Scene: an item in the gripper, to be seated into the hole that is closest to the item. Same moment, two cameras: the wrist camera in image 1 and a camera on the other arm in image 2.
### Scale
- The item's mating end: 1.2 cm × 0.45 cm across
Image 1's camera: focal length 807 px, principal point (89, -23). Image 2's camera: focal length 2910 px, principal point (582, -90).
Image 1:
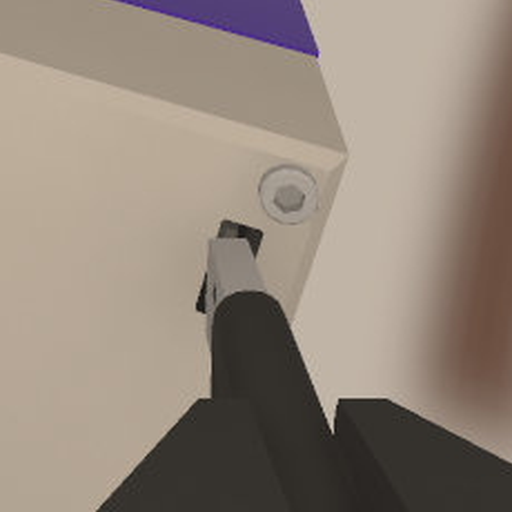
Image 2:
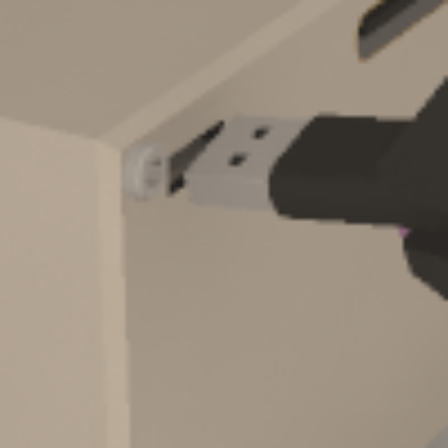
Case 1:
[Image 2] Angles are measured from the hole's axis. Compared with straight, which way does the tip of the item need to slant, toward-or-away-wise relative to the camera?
Toward the camera
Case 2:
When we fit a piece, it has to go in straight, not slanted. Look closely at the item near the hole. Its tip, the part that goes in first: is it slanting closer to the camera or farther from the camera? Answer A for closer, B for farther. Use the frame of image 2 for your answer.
B
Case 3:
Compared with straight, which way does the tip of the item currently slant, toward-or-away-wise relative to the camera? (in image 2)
Away from the camera
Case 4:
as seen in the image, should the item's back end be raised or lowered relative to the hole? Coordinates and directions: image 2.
it should be lowered.
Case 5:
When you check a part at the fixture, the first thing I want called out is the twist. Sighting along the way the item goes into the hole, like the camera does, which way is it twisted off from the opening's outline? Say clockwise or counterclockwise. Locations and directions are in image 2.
counterclockwise
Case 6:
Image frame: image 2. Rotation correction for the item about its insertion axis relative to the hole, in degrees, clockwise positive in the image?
+14
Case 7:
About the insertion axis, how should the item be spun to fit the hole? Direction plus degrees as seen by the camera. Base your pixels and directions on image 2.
CW 14°
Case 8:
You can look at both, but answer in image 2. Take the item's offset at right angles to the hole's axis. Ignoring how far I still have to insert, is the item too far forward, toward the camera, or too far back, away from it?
It's too far back.
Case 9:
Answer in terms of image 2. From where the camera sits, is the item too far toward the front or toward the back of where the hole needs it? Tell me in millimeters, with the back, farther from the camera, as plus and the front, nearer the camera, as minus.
+0.7 mm
